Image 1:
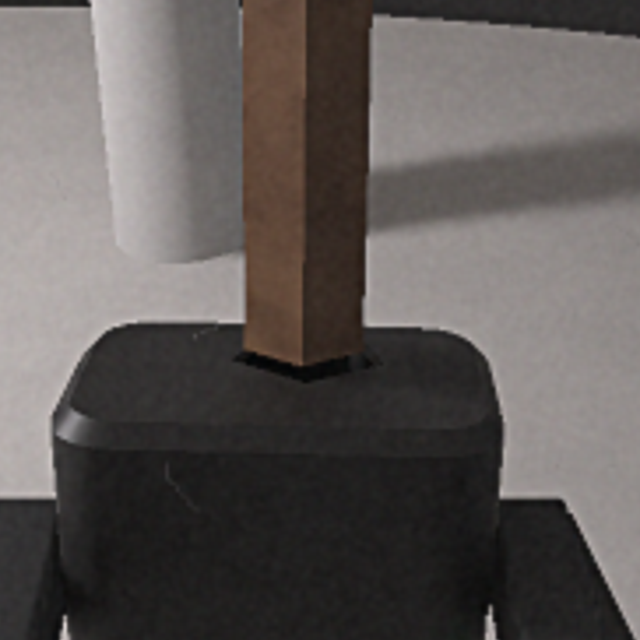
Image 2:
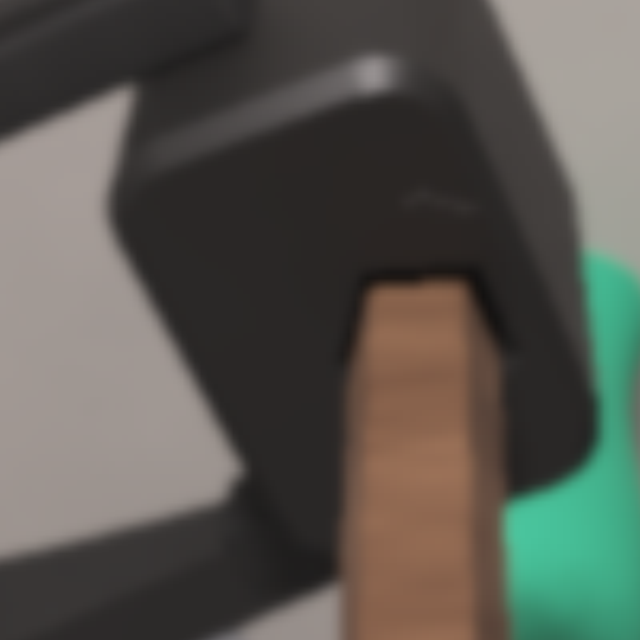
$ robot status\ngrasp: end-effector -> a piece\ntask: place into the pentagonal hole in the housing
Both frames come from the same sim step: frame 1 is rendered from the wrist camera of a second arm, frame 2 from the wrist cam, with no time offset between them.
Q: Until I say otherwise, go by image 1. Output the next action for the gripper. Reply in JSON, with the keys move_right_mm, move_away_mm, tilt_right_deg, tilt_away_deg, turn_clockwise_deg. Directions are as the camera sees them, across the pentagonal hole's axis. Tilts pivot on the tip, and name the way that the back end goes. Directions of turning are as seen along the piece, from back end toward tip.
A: {"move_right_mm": 0.4, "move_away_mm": 0.2, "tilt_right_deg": 0, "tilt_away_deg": 0, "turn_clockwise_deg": 0}
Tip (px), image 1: (304, 343)
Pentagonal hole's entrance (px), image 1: (308, 353)
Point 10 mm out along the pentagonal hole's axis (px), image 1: (310, 254)
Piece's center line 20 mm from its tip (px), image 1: (306, 139)
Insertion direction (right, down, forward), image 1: [-0.01, 0.87, 0.48]
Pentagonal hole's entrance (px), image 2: (427, 338)
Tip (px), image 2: (422, 341)
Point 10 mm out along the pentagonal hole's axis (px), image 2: (427, 405)
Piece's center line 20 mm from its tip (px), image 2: (422, 483)
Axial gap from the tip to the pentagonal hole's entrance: 1 mm
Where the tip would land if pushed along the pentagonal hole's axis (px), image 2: (422, 334)
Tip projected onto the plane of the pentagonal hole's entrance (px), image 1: (304, 353)
